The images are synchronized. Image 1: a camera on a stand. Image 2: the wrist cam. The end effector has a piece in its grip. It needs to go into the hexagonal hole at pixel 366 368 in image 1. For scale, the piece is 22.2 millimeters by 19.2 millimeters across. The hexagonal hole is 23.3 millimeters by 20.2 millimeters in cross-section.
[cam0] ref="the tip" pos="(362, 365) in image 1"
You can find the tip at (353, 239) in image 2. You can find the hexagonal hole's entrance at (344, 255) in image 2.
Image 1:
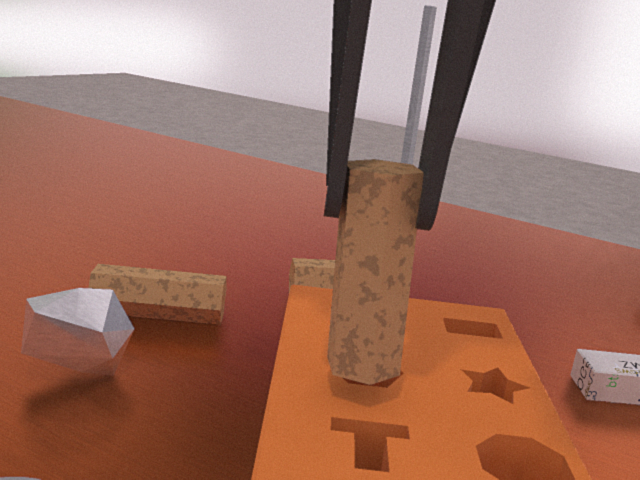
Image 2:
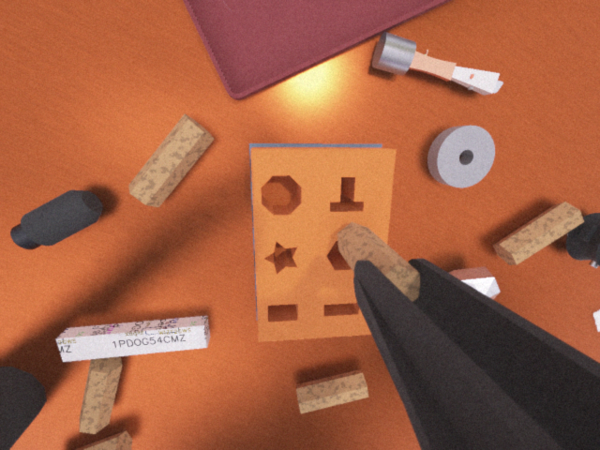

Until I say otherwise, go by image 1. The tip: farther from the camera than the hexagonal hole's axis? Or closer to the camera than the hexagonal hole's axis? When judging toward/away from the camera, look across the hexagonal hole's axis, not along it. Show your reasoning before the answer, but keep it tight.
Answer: Image 1: tip at (362, 365), hexagonal hole at (366, 368)
Image 2: tip at (353, 239), hexagonal hole at (344, 255)
Let g be the gap along the axis, d the offset away from image 1's camera, and s the offset to the right in image 1
s ≈ -1.3 mm
In image 1 it looks 0.6 mm out along the axis: 0.88 g + 0.48 d = 0.6
In image 2 it looks 10.0 mm across the axis (right is positive): -0.63 d - 0.77 s = 10.0
Solving: g = 8.5 mm, d = -14.3 mm
Answer: Closer

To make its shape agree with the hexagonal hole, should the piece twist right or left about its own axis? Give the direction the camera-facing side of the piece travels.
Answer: Right

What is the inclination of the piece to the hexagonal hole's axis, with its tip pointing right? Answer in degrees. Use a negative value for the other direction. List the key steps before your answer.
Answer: Tip at (362, 365)
50 mm back along its center line: (379, 196)
If it were straight, that would be at (387, 198)
The difference has a component of 7.7 px left
At about 3.78 px/mm, that's 7.7 / 3.78 = 2.0 mm
Its tail end leans asin(2.0 / 50) = 2° that way, so its tip points right
Answer: +2

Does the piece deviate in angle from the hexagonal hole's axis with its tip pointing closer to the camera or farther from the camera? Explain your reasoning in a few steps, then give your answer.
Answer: If it were straight, the piece would be seen about 62° from end-on
It's seen about 64° from end-on
Its tail end leans 64 - 62 = 2° farther from the camera, so its tip points closer to the camera
Answer: Closer

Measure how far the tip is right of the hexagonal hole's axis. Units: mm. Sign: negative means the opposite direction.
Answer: -1.3

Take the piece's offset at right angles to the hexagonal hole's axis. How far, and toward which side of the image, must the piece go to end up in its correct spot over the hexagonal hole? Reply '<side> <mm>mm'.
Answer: right 1.3mm
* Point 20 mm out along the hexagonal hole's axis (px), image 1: (375, 310)
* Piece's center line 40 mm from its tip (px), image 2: (380, 269)
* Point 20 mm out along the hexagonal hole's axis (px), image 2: (353, 268)
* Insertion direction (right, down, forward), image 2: [-0.11, -0.28, 0.95]
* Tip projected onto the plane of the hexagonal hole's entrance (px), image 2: (349, 234)
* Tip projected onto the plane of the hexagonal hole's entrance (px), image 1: (359, 391)

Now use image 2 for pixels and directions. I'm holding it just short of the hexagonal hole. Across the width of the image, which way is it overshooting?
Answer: To the right.

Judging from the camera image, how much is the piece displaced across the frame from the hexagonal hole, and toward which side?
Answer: 2.7 mm toward the right
